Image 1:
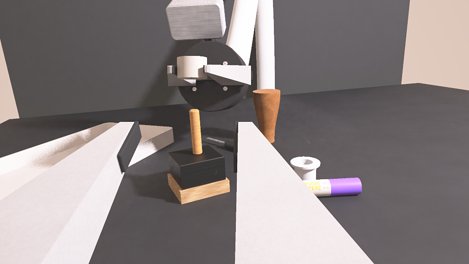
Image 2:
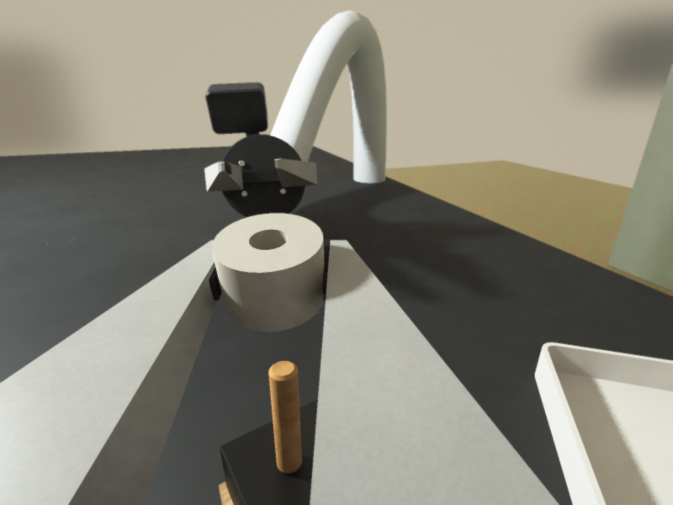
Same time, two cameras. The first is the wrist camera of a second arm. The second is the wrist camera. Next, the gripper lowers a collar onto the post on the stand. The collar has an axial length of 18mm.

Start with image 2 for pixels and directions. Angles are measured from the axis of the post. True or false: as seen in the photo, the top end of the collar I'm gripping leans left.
True
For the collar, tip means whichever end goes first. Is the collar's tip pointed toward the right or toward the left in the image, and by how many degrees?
Toward the right, 3°
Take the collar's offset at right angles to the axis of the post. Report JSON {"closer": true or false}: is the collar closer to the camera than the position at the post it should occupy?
{"closer": true}
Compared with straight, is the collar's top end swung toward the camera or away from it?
The top end is swung toward the camera.
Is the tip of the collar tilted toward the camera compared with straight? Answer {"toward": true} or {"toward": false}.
{"toward": false}
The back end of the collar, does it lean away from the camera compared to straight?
No
